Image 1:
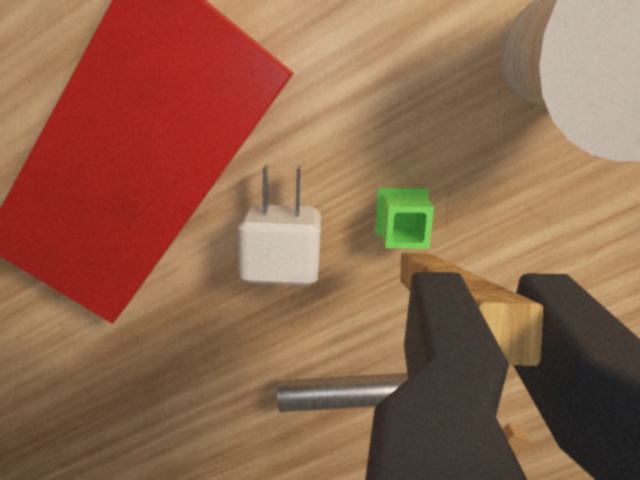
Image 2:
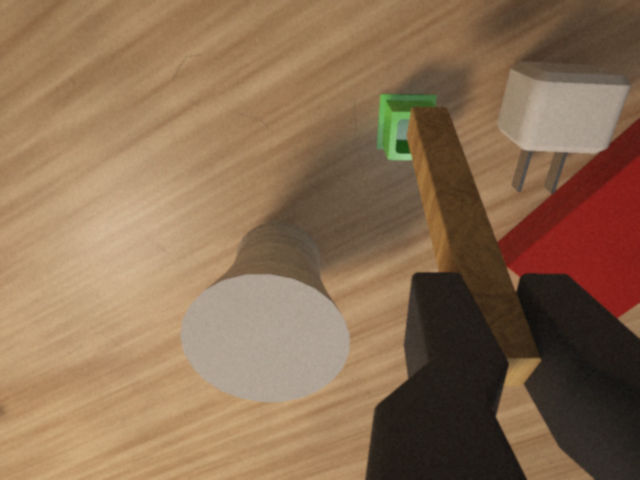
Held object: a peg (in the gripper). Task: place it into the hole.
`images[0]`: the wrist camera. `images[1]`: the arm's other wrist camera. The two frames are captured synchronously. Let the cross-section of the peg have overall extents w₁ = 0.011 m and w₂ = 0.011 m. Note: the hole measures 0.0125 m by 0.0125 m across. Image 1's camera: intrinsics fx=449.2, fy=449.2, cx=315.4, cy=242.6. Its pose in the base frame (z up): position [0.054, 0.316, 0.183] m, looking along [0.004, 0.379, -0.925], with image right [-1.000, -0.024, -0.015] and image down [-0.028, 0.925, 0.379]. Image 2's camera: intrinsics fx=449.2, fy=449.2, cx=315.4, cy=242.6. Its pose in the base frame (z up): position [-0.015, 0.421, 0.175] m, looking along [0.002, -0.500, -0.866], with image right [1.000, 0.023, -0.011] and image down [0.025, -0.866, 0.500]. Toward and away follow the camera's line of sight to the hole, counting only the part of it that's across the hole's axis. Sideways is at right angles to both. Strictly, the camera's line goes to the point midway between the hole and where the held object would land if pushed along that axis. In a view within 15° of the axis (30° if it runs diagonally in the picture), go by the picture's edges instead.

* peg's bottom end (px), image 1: (415, 268)
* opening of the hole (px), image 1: (409, 227)
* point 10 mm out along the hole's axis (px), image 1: (414, 237)
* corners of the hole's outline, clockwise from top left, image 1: (394, 212), (427, 212), (424, 243), (391, 242)
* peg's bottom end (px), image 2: (426, 122)
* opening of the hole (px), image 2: (414, 136)
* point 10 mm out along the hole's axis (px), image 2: (419, 145)
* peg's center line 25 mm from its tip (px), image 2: (442, 173)
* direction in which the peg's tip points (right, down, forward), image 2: [0.00, -0.74, 0.68]
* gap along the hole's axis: 16 mm
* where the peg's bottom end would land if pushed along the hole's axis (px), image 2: (416, 109)
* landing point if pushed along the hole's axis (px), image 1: (407, 250)
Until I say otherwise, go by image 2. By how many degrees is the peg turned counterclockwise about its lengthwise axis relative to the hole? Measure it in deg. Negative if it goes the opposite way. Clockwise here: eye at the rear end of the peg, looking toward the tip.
0
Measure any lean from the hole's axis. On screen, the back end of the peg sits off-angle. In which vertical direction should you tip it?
Up
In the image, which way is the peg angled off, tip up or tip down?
Tip up
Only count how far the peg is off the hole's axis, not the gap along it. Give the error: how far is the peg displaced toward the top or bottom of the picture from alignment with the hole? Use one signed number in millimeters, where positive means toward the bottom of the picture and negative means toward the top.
-9 mm
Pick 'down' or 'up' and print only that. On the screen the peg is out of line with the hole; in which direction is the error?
up
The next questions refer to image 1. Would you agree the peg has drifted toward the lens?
No
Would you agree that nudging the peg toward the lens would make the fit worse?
No
